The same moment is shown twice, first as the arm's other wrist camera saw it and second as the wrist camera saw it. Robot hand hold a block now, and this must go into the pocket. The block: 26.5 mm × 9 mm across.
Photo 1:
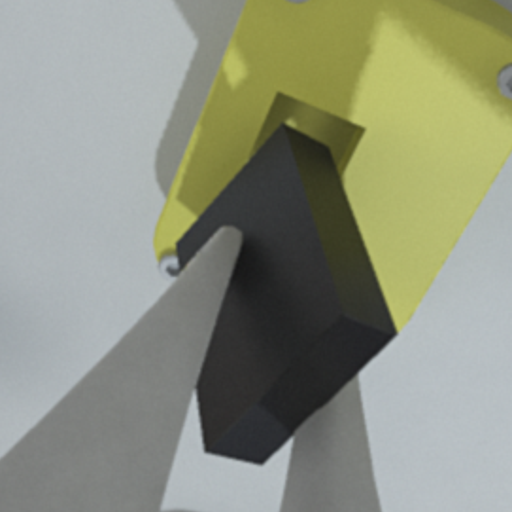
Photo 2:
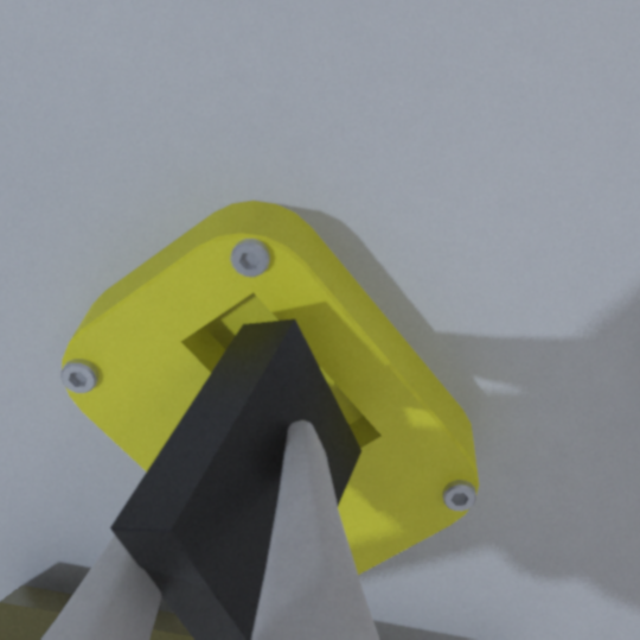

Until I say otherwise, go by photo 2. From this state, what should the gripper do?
Swing the block's back end 15° to the right and 15° toward the viewer, pivoting on its leading end. Turn it 17° anticlockwise, as seen from its back end. Shift the block 3.1 mm to the left and 3.4 mm away from the viewer. Then guide it straight in.
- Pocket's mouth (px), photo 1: [283, 191]
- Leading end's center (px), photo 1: [251, 194]
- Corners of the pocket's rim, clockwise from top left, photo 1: [277, 90], [366, 128], [288, 281], [206, 250]
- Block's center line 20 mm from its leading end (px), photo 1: [274, 290]
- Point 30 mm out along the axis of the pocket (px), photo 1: [249, 320]
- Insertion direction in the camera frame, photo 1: [0.01, -0.47, 0.88]
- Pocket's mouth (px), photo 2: [284, 390]
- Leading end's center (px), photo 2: [305, 388]
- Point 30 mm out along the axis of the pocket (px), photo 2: [258, 524]
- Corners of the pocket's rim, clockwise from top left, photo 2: [180, 341], [253, 292], [382, 435], [311, 477]
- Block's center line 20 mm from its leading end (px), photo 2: [250, 491]
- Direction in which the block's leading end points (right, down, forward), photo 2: [0.30, -0.61, 0.73]
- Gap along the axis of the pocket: 3.7 mm
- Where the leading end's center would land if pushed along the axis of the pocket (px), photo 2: [307, 375]
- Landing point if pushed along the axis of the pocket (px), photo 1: [255, 181]
